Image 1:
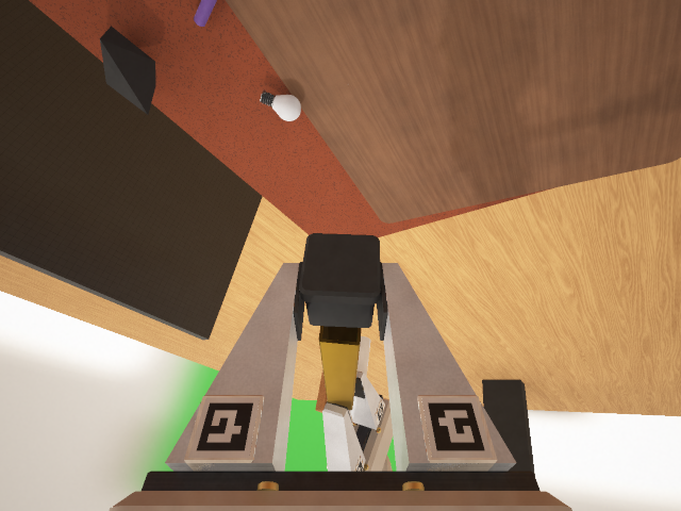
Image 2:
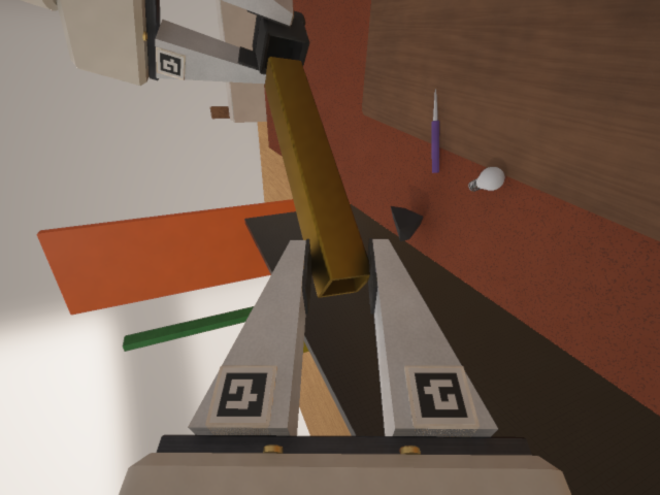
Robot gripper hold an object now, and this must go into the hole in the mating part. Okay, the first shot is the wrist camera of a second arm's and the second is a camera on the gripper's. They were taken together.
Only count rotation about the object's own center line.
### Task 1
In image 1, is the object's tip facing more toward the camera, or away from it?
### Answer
toward
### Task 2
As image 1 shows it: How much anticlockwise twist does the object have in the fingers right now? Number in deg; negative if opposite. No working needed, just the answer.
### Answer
+19
